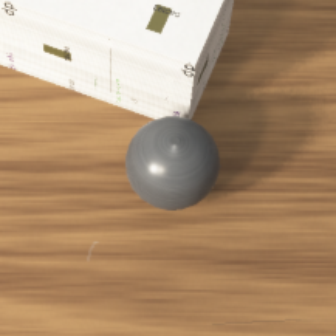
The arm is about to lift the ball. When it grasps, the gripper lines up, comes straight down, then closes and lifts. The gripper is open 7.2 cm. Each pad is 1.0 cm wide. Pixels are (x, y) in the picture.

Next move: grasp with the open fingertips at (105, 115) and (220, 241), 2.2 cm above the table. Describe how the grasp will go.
It's held firmly, and lifts cleanly.
